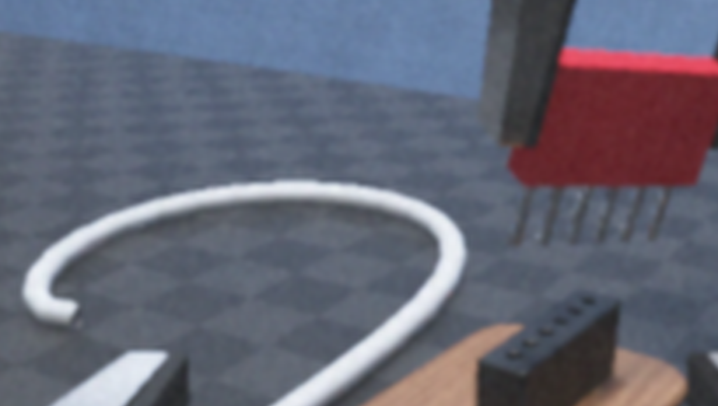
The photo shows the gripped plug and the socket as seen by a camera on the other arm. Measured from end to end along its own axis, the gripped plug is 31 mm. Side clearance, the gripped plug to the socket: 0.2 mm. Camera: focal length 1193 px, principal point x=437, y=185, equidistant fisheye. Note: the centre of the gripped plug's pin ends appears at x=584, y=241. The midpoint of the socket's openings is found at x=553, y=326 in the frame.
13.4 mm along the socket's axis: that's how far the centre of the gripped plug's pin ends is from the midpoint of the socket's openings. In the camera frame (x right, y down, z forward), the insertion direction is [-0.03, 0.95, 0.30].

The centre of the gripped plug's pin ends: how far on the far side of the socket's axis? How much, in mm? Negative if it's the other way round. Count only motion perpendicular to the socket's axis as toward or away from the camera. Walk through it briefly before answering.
Bottom at x=584, y=241, socket at x=553, y=326
Gap along the axis ≈ 13.4 mm
Pushed straight in, it lands at x=578, y=320
Its miss has a component of 8.1 px away from the camera
Scale that way ≈ 2.56 px/mm
Offset = 8.1 / 2.56 = 3.2 mm
=> 3.2

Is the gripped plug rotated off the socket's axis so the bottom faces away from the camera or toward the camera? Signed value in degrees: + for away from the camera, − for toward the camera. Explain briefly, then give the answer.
If it were straight, the gripped plug would be seen about 70° from end-on
It's seen about 63° from end-on
Its rear end leans 70 - 63 = 7° toward the camera, so its bottom points away from the camera
=> 7

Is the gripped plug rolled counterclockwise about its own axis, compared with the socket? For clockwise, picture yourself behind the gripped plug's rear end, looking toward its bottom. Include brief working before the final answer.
Across its bottom, its midline runs from x=510, y=244 to x=653, y=238
Matched to the socket, that would run from x=544, y=269 to x=620, y=216
So it's rolled about 32° clockwise
=> no

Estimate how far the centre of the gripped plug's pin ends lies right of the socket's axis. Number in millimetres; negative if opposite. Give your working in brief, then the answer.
Bottom at x=584, y=241, socket at x=553, y=326
Gap along the axis ≈ 13.4 mm
Pushed straight in, it lands at x=578, y=320
Its miss has a component of 24.8 px right
Scale that way ≈ 6.32 px/mm
Offset = 24.8 / 6.32 = 3.9 mm
=> 3.9

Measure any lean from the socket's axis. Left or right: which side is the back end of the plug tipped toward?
Right

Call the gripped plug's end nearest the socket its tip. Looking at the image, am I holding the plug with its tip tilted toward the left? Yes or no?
Yes
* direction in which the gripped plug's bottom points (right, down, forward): [-0.21, 0.87, 0.44]
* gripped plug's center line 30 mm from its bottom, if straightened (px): x=597, y=51
